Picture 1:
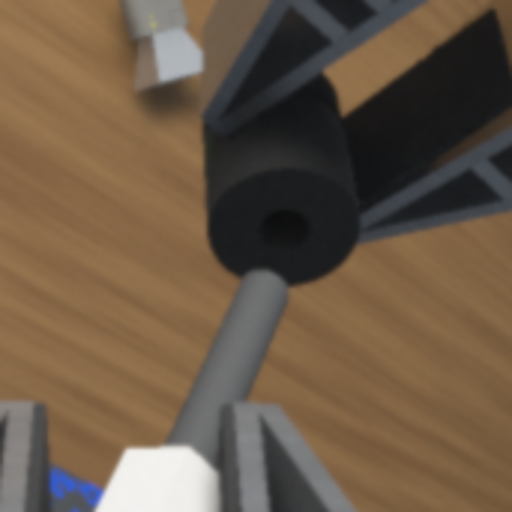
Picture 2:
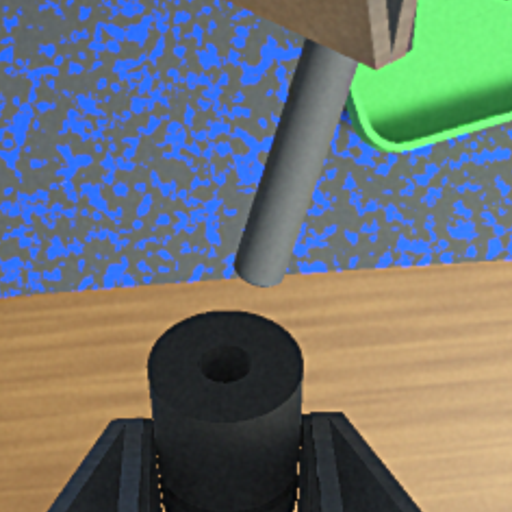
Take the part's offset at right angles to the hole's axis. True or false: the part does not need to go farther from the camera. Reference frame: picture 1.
False

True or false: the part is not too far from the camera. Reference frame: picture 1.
True

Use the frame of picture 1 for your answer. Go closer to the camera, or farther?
Farther.

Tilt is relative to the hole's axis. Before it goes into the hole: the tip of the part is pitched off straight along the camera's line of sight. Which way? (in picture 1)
Away from the lens

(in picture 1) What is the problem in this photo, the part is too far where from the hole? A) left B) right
A

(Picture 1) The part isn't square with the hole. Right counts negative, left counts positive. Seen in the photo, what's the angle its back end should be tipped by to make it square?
-17°

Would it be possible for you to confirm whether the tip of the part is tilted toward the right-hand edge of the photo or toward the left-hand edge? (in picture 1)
It is tilted toward the right-hand edge.
